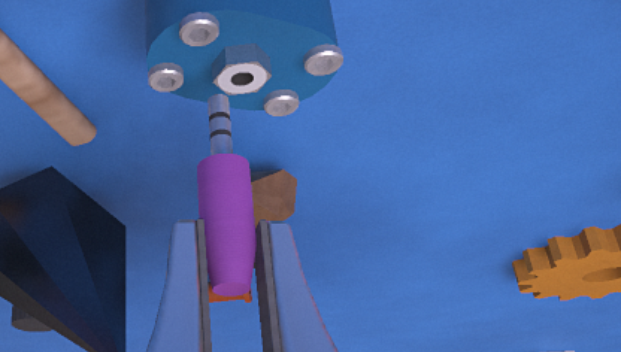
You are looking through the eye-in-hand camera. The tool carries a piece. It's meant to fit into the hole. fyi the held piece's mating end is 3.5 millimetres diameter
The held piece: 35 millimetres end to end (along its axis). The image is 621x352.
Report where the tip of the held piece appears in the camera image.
(217, 98)

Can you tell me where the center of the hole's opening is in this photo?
(242, 78)

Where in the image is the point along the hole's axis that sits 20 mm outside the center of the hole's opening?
(252, 180)

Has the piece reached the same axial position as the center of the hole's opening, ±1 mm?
no

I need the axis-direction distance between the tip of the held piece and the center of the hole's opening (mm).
3.3 mm

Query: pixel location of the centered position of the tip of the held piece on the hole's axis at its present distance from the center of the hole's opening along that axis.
(243, 94)

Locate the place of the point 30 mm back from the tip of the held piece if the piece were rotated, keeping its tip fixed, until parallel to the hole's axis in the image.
(231, 260)

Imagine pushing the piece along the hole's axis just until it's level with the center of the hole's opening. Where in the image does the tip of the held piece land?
(216, 82)

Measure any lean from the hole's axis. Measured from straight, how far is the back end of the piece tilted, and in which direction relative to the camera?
2°, toward the camera

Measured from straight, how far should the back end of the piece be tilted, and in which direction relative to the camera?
2°, away from the camera

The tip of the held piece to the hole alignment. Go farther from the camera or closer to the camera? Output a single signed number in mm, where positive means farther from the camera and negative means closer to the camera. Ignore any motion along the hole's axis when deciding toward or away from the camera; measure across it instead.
-0.1
